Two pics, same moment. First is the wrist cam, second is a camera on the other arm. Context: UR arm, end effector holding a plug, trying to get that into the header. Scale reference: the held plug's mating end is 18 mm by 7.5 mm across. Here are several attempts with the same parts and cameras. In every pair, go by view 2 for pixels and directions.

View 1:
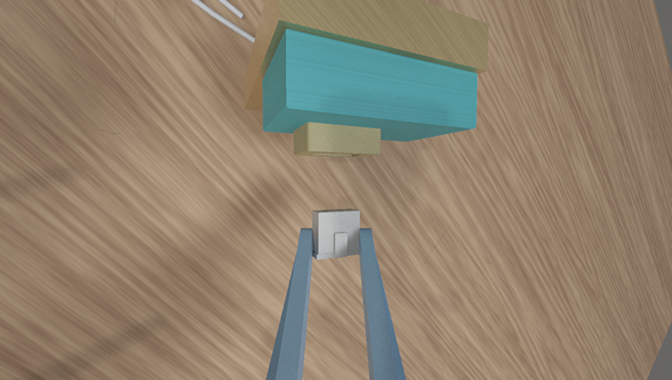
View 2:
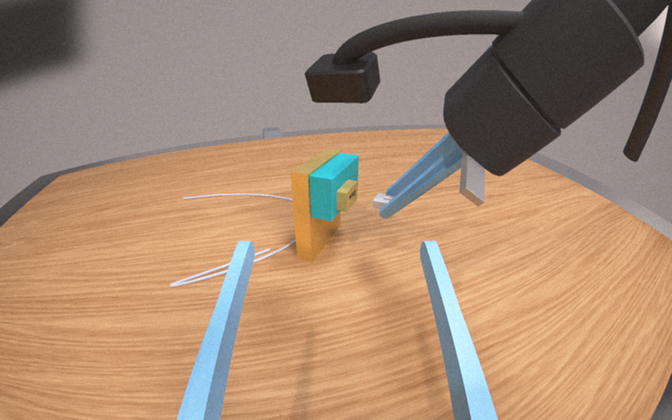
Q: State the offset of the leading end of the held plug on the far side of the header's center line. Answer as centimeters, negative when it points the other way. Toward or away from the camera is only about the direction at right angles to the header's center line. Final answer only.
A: 0.00

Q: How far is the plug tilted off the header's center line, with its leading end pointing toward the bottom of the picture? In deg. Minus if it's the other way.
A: 0

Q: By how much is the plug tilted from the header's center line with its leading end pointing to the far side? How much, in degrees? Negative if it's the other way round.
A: 0

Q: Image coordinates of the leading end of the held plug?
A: (375, 200)

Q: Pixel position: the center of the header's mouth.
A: (352, 196)

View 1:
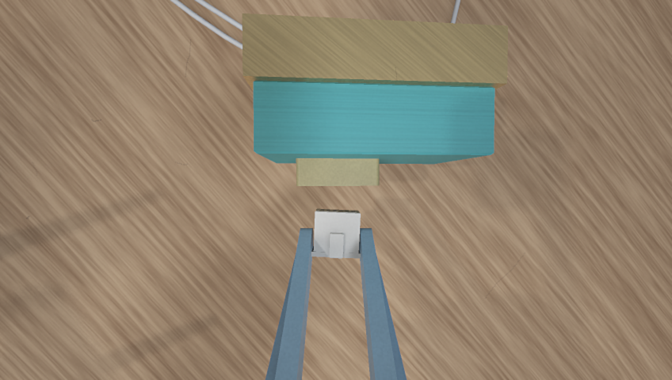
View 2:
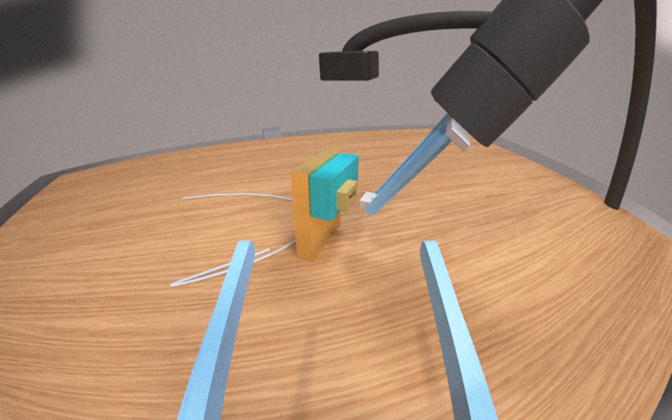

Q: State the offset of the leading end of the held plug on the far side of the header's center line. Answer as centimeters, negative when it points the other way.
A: 0.13

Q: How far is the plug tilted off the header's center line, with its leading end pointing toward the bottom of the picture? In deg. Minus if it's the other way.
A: -3

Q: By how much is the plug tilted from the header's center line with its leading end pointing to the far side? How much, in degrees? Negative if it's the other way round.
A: 1

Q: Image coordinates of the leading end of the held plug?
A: (362, 199)

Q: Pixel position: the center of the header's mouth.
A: (352, 196)

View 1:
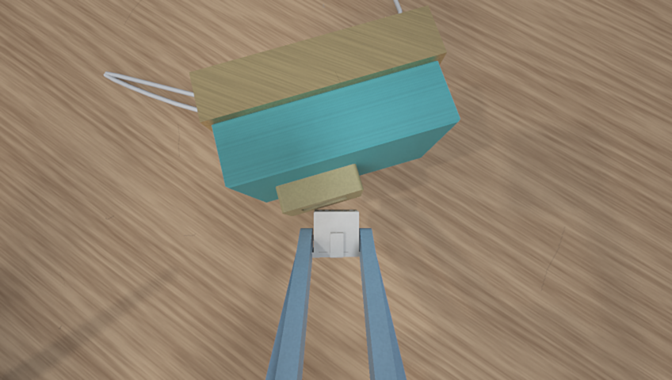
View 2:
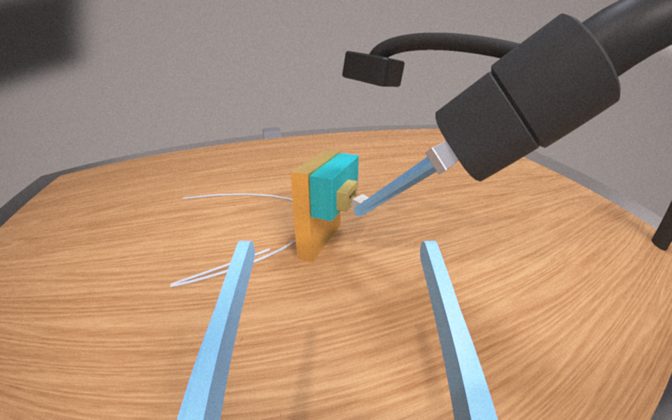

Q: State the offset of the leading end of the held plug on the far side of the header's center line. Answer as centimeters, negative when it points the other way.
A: 0.52

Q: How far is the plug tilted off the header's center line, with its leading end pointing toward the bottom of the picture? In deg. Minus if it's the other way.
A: -18

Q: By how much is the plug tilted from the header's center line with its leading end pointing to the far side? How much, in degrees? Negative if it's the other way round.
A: 10

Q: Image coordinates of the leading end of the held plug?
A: (356, 199)

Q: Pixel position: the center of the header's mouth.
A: (352, 196)

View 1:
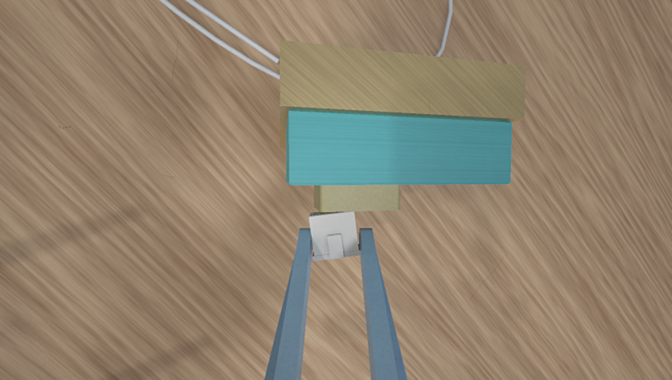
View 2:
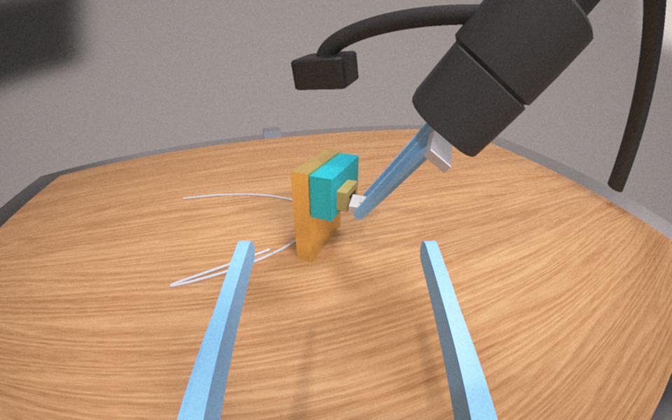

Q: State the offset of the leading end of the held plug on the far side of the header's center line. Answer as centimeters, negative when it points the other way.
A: -0.64

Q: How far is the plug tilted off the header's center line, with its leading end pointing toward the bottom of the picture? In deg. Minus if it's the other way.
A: 1

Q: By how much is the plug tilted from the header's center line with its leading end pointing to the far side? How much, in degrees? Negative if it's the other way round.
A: -9

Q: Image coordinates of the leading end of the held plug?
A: (350, 203)

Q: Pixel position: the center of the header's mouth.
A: (352, 196)
